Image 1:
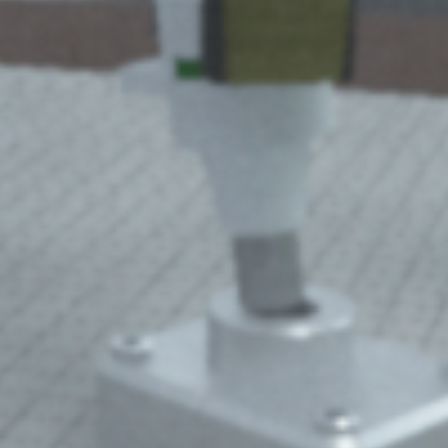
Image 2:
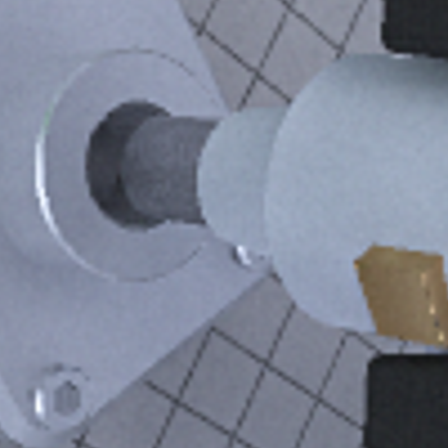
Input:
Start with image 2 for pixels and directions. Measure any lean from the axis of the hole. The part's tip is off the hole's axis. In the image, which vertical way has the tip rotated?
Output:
Up

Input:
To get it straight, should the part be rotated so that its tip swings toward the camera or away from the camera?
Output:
Away from the camera

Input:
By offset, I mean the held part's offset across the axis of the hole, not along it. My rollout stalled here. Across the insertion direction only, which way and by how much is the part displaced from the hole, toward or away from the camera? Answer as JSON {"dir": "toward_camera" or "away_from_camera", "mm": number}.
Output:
{"dir": "away_from_camera", "mm": 1.5}

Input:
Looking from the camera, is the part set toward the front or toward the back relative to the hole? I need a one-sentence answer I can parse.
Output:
It is set toward the back.

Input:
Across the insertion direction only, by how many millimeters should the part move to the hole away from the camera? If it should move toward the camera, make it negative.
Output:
-1.5 mm
